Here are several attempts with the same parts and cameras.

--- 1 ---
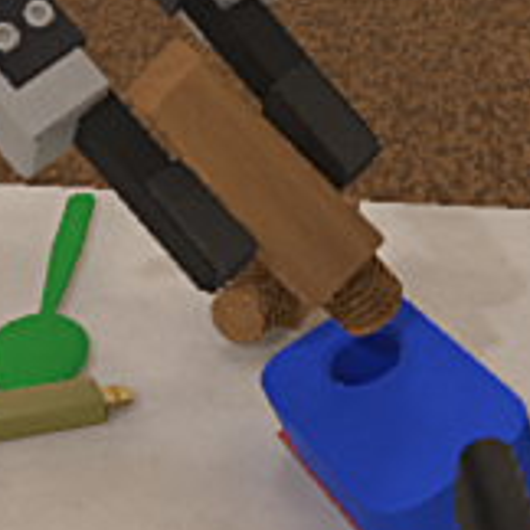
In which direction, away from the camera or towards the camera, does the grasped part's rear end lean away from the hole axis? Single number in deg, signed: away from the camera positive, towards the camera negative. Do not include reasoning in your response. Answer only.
-4
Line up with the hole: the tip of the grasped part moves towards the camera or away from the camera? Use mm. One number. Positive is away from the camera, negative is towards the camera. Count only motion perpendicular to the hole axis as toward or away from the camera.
-2
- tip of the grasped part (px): (372, 306)
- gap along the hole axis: 9 mm

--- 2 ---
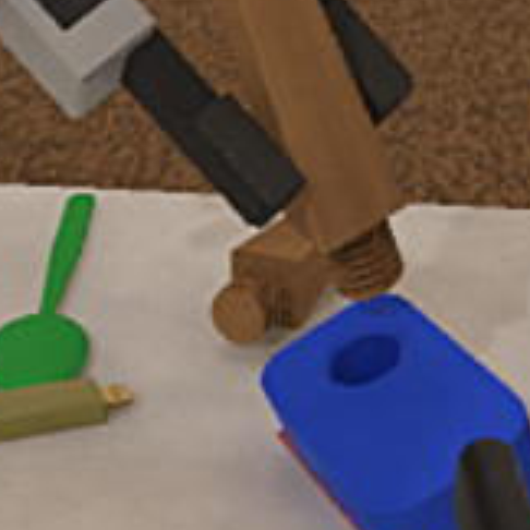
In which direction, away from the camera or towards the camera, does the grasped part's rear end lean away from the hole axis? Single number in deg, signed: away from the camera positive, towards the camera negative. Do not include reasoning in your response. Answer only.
1
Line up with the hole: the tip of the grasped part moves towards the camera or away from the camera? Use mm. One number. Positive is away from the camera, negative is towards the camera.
-8
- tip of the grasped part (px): (370, 278)
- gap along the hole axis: 12 mm

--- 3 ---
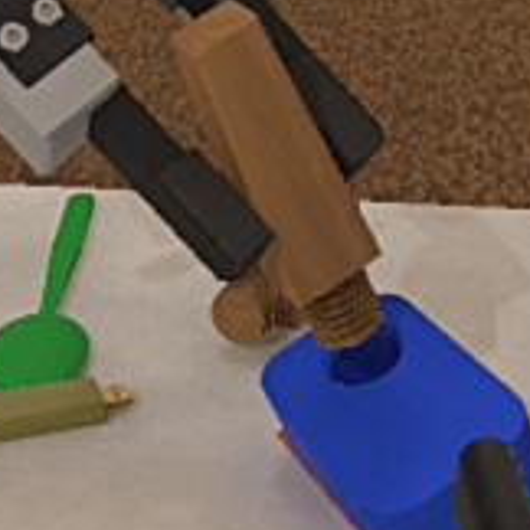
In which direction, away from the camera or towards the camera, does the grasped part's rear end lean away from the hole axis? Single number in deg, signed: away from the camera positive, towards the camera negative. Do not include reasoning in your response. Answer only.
0
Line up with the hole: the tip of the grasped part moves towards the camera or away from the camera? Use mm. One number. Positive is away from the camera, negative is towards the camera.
0
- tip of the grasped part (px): (349, 324)
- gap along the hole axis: 9 mm
